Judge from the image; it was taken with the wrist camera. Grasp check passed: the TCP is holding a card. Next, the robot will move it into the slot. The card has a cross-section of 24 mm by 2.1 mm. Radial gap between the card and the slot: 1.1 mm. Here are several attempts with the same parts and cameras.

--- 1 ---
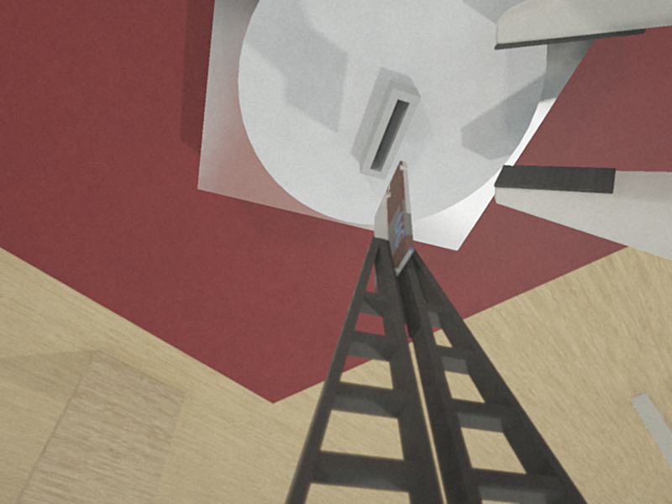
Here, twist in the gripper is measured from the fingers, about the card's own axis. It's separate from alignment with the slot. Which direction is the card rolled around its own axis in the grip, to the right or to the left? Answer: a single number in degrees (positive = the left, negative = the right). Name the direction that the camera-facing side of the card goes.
+3
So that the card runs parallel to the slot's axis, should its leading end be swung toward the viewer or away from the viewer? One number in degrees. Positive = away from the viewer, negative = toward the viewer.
+10
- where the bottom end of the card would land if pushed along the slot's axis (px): (381, 153)

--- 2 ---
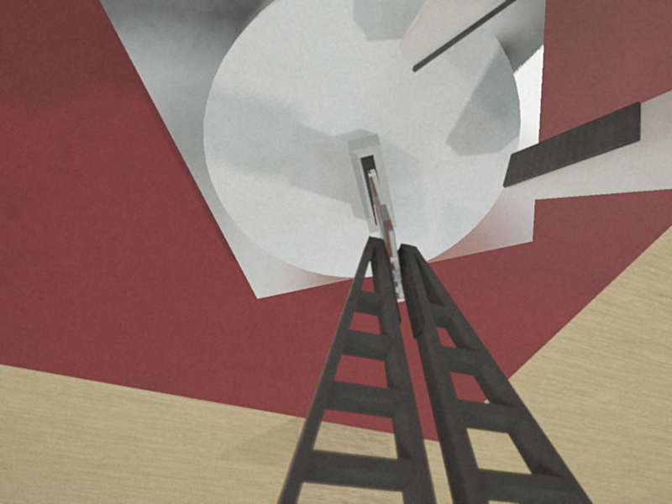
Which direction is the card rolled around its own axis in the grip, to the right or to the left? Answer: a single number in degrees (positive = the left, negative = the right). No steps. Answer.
+28
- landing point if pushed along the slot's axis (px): (374, 192)

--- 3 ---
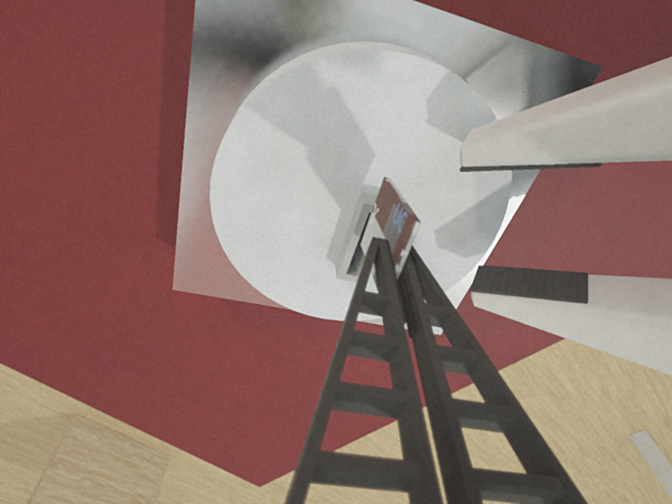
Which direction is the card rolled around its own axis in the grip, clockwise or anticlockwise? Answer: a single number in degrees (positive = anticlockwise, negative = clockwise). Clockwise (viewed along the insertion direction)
0
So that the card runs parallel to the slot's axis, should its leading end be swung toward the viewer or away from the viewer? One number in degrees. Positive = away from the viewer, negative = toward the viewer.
-5
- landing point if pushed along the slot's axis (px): (374, 210)

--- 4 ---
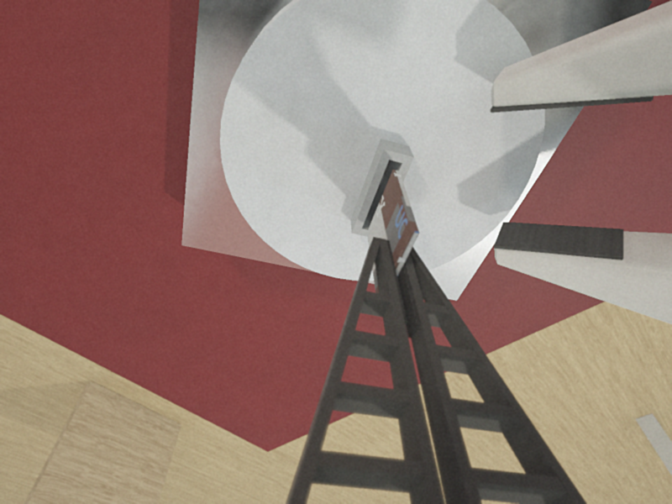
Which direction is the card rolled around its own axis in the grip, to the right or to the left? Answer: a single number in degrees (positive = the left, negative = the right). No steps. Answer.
0
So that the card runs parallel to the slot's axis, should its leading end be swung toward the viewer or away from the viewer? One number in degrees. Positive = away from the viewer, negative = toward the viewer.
0
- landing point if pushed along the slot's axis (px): (380, 197)
